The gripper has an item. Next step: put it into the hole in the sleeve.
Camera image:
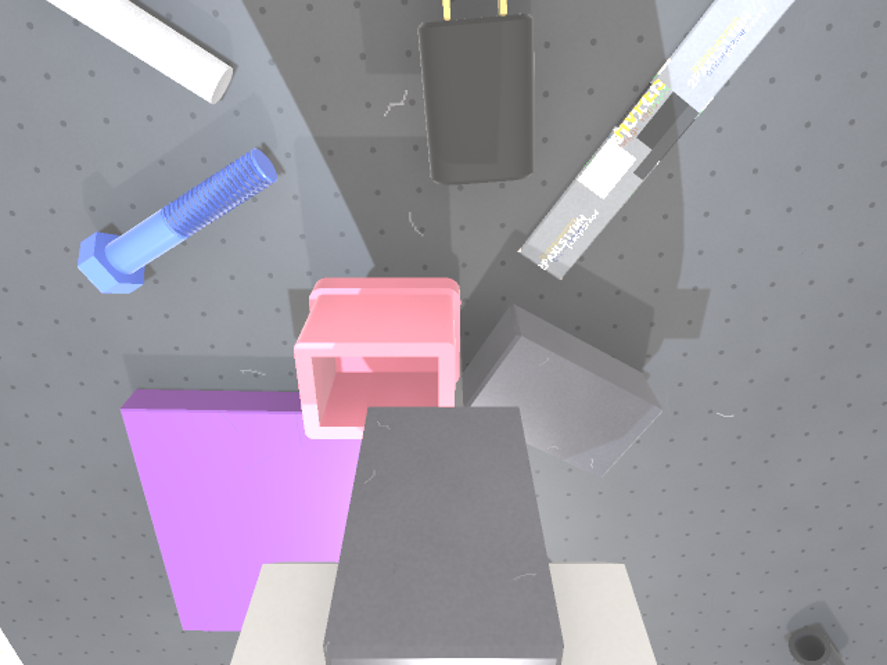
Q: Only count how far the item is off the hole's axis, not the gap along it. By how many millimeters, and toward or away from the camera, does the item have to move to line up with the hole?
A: 8 mm away from the camera.

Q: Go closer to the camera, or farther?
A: Farther.

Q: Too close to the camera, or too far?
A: Too close.

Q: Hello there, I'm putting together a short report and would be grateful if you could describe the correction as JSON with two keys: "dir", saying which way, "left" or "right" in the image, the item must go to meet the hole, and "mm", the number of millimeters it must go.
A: {"dir": "left", "mm": 16}

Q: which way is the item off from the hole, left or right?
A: right

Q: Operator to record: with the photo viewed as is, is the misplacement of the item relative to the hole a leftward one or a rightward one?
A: Rightward
